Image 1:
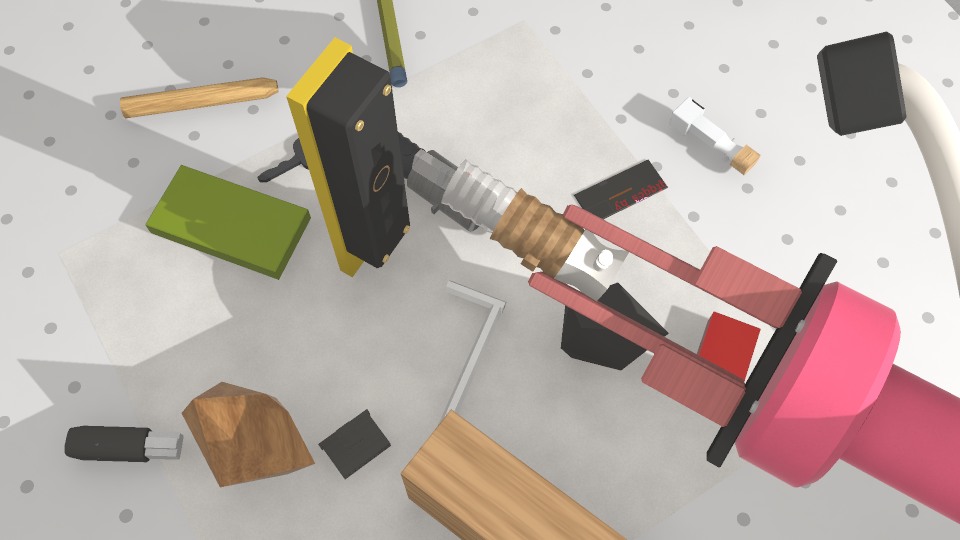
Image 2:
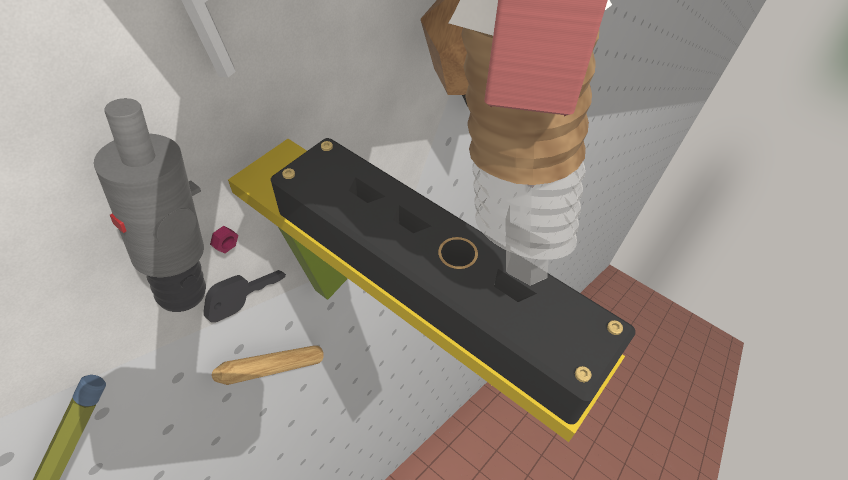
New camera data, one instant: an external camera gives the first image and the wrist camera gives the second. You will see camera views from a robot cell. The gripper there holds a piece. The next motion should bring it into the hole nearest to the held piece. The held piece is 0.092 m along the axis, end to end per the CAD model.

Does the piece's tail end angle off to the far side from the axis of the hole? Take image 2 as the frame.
yes

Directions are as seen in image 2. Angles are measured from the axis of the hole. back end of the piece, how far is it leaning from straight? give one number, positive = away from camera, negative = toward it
+3°

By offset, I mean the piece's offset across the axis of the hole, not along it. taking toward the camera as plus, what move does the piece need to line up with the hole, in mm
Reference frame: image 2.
-5.8 mm
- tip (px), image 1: [416, 157]
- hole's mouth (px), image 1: [377, 153]
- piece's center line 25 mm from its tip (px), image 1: [468, 190]
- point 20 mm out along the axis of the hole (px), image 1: [418, 175]
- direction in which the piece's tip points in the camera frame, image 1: [-0.84, -0.53, 0.04]
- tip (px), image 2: [523, 274]
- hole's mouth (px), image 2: [511, 287]
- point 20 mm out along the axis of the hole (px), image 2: [522, 247]
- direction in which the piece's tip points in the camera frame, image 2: [0.12, 0.70, 0.71]
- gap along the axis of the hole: 16.3 mm
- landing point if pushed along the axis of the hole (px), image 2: [514, 305]
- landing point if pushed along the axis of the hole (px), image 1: [382, 139]
